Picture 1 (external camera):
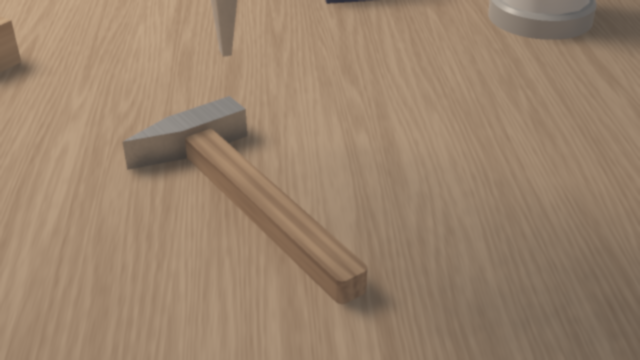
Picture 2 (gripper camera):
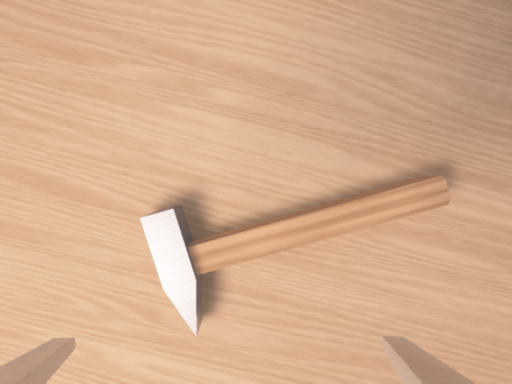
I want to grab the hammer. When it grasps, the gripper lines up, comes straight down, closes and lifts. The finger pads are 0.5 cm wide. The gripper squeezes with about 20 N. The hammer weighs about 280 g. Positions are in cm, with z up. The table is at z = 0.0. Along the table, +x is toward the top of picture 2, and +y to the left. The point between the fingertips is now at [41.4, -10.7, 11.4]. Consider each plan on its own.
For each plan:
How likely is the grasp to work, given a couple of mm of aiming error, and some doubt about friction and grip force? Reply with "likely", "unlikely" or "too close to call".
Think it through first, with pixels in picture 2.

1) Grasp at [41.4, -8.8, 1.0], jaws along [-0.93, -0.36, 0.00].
Open fingertips: [184, 180] and [242, 321]
Their height above the table: 1.0 cm
Way in: clear.
The fingers overlap it by 0.7 cm from their tips.
Width at the pads: 1.9 cm
Once gripped, the pads press on it about 5° from head-on.
Weight: about 280 g
Center of mass: [193, 254], 1.4 cm horizontally from the middle of where it's gripped
The pads can hold that.
Answer: likely

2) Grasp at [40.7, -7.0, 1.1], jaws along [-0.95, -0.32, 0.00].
Open fingertips: [160, 190] and [213, 332]
Their height above the table: 1.1 cm
Way in: clear.
The fingers overlap it by 1.1 cm from their tips.
Width at the pads: 4.8 cm
Once gripped, the pads press on it about 10° from head-on.
Weight: about 280 g
Center of mass: [193, 254], 0.6 cm horizontally from the middle of where it's gripped
The pads can hold that.
Answer: likely

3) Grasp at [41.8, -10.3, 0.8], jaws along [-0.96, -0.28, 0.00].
Open fingertips: [215, 171] and [259, 316]
Their height above the table: 0.8 cm
Way in: clear.
The fingers overlap it by 0.9 cm from their tips.
Width at the pads: 1.8 cm
Once gripped, the pads press on it head-on.
Weight: about 280 g
Center of mass: [193, 254], 3.0 cm horizontally from the middle of where it's gripped
The pads can hold that.
Answer: likely
